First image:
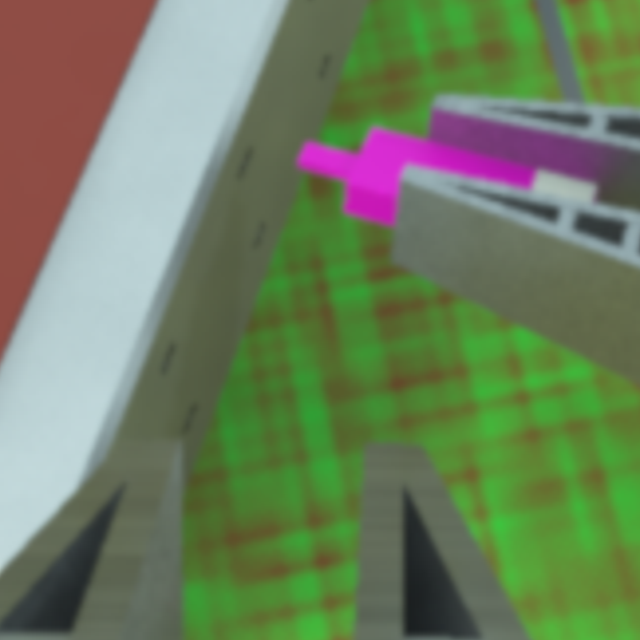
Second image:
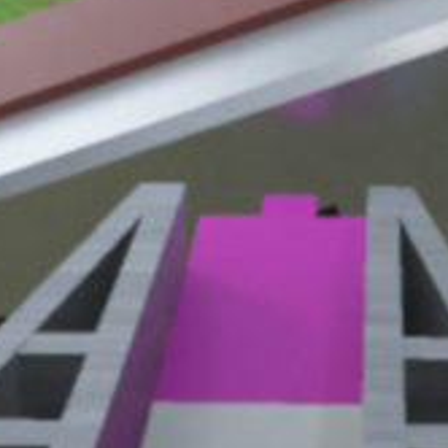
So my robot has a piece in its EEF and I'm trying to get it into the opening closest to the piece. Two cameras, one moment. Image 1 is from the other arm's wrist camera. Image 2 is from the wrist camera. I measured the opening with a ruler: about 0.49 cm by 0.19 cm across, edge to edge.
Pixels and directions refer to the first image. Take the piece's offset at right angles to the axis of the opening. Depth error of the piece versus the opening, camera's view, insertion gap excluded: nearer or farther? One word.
nearer
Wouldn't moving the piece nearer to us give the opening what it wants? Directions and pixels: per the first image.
No
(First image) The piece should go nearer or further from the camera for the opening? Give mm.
Further, 5.5 mm.
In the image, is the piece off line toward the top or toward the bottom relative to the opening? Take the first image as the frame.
Toward the top
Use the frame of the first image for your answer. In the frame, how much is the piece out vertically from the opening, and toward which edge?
3.5 mm, toward the top edge
